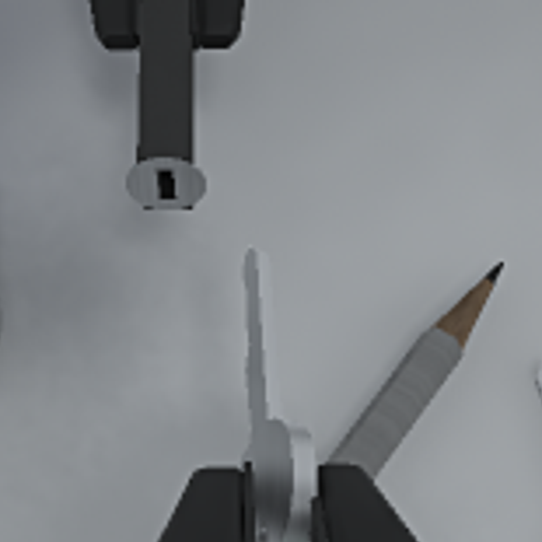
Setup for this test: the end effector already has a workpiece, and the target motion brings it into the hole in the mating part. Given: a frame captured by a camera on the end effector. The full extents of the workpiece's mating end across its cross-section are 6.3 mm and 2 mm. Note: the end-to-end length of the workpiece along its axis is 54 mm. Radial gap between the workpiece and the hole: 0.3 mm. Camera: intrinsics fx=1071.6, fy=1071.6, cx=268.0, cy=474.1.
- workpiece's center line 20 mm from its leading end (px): [260, 356]
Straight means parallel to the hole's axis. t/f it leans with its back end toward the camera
true
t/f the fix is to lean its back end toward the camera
false
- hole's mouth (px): [166, 184]
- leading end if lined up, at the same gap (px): [165, 250]
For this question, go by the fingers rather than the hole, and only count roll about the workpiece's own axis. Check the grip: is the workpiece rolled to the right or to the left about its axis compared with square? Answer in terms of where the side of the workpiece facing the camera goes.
right
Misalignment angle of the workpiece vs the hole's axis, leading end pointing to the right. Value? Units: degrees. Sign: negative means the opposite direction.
-1
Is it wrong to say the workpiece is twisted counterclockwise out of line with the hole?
Yes
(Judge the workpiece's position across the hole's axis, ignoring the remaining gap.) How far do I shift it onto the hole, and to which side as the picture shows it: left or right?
13.0 mm to the left
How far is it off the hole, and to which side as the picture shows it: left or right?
13.0 mm to the right
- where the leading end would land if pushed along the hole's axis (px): [251, 188]
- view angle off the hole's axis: 51°
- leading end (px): [253, 253]
